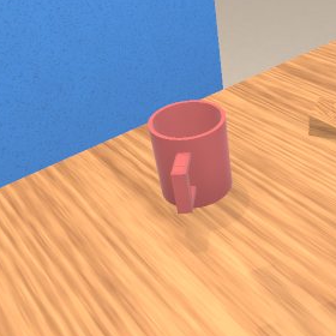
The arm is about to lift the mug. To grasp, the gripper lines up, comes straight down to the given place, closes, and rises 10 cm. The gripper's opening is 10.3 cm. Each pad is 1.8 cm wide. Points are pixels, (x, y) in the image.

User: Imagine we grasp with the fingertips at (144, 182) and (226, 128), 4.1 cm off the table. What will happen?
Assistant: It's held firmly, and lifts cleanly.
